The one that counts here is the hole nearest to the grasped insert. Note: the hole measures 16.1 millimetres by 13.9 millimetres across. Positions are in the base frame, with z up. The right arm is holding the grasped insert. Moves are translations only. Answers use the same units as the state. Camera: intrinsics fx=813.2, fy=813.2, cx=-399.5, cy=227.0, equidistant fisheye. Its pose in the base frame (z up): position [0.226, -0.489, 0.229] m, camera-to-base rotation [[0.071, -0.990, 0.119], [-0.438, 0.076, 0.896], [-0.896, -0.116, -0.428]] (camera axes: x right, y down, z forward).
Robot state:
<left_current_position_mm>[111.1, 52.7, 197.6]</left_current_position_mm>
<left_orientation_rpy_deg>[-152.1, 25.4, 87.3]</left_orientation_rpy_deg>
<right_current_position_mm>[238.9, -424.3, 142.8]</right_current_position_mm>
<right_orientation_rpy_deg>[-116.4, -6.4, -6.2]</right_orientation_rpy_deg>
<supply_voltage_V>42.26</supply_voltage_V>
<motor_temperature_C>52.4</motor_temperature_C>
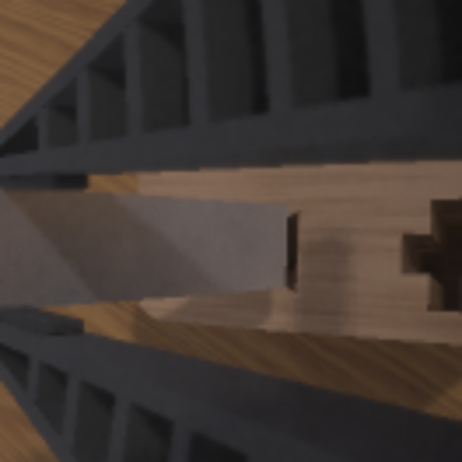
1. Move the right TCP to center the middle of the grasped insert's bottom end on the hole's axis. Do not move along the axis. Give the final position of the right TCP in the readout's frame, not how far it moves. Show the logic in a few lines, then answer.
Now at [238.9, -424.3, 142.8]
Move by [0.6, 3.2, 0.0]
x: 238.9 + 0.6 = 239.5
y: -424.3 + 3.2 = -421.1
z: 142.8 + 0.0 = 142.8
Final answer: [239.5, -421.1, 142.8]

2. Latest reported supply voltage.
42.26 V

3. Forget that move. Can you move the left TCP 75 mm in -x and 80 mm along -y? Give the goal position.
[36.1, -27.3, 197.6]
